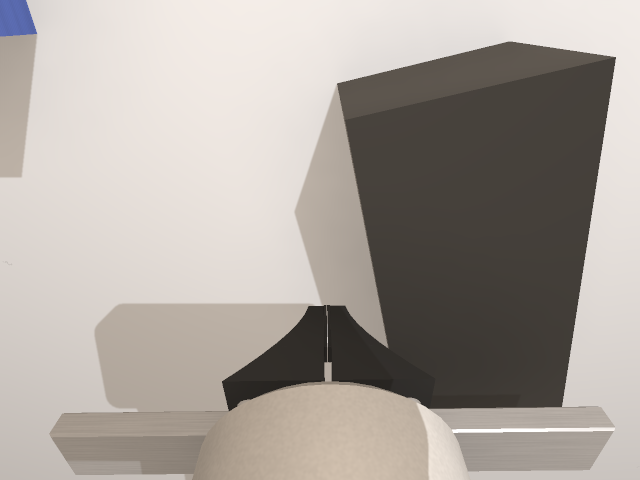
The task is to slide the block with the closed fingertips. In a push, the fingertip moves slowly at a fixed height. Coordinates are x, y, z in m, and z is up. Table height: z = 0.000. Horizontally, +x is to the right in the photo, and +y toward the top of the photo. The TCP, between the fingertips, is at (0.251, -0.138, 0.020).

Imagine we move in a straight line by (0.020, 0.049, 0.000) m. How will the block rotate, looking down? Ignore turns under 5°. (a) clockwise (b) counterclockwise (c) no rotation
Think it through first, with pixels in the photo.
The push goes from (326, 312) to (400, 176).
In the photo, it goes mostly up.
The center of mass is at (454, 287).
The push's line passes left of the center of mass.
Pushing up, left of the center of mass, turns it clockwise.
Answer: a
